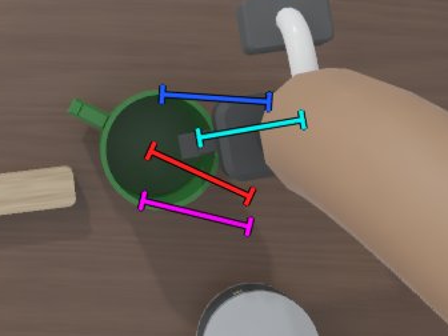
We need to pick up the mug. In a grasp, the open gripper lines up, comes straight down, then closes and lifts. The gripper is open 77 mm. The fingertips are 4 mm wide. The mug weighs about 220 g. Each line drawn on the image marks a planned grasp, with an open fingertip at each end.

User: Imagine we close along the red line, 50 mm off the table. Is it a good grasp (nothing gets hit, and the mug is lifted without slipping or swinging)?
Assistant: Yes
